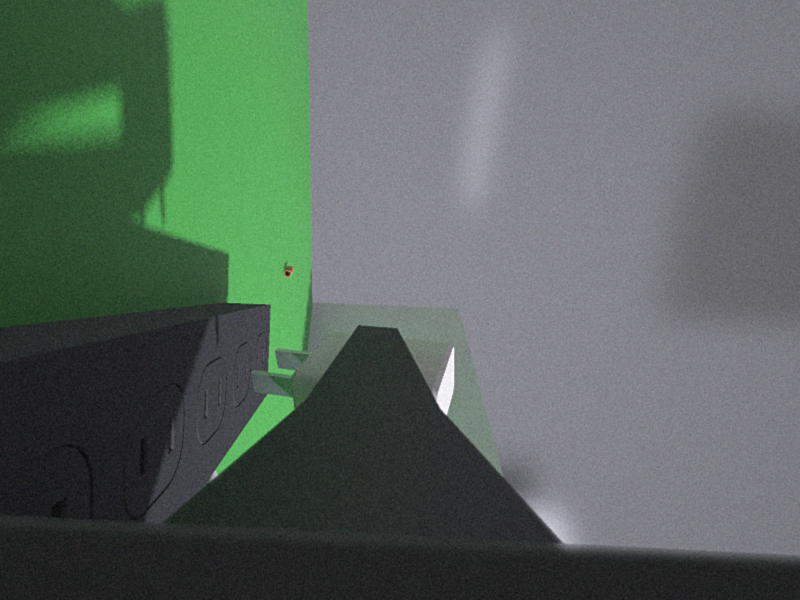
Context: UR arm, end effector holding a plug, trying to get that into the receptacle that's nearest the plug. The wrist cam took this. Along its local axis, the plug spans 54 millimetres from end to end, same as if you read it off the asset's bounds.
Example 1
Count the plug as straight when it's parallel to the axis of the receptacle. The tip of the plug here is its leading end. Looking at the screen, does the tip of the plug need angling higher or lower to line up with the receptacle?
Lower
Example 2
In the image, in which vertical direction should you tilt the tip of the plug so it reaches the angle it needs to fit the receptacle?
Down
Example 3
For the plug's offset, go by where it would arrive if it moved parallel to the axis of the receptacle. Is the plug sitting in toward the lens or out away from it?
out
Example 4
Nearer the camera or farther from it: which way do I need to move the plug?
Nearer the camera.
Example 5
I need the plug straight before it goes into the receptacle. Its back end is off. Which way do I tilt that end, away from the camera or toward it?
Away from the camera.
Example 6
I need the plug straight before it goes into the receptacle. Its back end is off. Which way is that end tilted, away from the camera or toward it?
Toward the camera.
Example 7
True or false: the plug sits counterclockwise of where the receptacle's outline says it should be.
True.
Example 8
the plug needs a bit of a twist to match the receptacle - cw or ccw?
cw
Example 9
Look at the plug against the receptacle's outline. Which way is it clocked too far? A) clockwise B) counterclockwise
B
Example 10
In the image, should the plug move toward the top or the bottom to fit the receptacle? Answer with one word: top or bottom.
bottom
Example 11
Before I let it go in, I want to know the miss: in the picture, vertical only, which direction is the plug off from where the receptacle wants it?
Up
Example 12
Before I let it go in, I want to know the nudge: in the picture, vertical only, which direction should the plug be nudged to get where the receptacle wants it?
Down
